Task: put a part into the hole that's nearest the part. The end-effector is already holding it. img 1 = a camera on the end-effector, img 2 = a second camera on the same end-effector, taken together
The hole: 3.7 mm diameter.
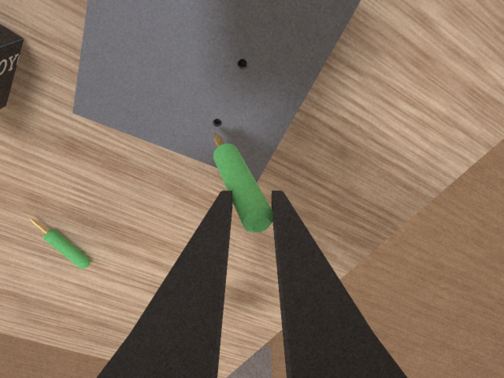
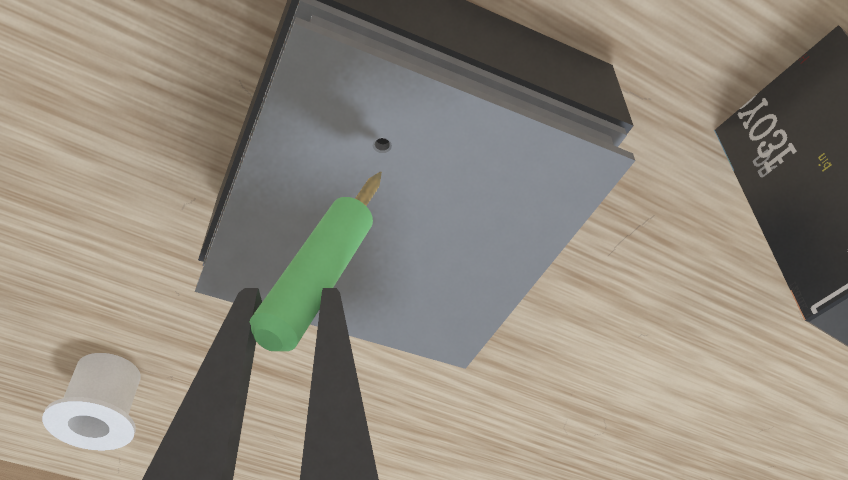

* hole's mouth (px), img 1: (217, 123)
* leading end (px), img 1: (215, 133)
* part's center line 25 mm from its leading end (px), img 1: (231, 166)
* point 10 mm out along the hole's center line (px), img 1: (215, 133)
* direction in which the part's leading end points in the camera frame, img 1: [-0.32, -0.60, 0.73]
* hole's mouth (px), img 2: (382, 145)
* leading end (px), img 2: (380, 172)
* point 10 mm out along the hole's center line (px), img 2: (380, 171)
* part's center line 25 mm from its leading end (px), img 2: (336, 238)
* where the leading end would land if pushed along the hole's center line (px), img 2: (382, 146)
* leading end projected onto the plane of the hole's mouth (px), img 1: (217, 122)
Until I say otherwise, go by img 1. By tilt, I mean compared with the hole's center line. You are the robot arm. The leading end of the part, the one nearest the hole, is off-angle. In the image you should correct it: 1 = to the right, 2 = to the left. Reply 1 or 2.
1
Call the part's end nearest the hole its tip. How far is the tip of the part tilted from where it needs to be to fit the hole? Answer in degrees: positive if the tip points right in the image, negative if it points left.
-19°
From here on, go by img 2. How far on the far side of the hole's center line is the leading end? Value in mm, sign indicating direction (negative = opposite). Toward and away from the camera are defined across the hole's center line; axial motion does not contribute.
0
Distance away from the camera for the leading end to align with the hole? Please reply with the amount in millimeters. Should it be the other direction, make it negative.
0
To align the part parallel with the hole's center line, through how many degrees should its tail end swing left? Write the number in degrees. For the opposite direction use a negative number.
-19
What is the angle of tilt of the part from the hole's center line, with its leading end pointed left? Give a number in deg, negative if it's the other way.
-19
